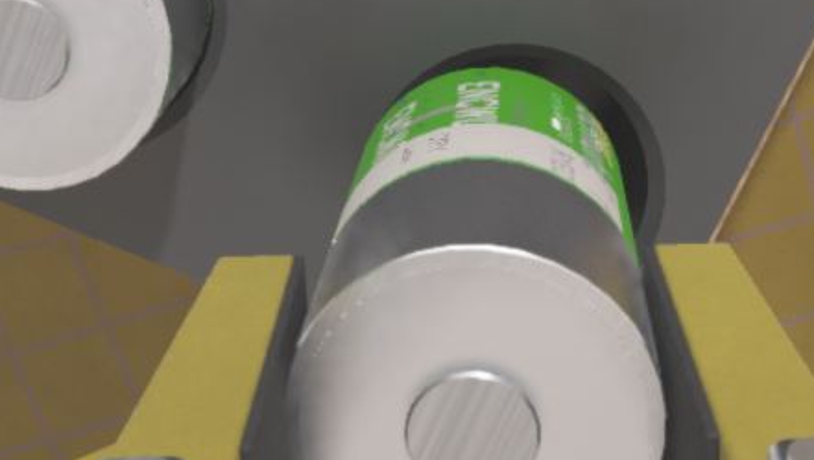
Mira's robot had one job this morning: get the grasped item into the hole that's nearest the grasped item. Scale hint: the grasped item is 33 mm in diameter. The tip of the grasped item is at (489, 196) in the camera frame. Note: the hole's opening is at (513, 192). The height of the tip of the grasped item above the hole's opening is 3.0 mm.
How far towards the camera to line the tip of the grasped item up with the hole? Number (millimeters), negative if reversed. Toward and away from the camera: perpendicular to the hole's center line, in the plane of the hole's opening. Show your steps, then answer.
Tip at (489, 196), hole at (513, 192)
Gap along the axis ≈ 3.0 mm
Pushed straight in, it lands at (488, 188)
Its miss has a component of 5.4 px nearer to the camera
Scale that way ≈ 7.53 px/mm
Offset = 5.4 / 7.53 = 0.7 mm
=> -0.7

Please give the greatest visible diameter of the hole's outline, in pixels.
272 px

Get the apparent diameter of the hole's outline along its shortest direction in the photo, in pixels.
257 px

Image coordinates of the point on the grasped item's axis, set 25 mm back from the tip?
(483, 271)

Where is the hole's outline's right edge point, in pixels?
(649, 184)

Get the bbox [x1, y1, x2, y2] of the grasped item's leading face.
[356, 67, 622, 318]

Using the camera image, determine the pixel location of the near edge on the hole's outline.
(505, 59)

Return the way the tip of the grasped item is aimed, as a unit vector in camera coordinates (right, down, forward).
[0.03, -0.29, 0.96]

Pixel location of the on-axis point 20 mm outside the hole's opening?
(518, 249)

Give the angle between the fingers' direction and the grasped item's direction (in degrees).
2 degrees

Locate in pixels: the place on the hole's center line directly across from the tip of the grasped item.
(514, 200)

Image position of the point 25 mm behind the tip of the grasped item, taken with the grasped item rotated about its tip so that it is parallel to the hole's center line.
(491, 271)

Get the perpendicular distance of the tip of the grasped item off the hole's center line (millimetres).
3.2 mm
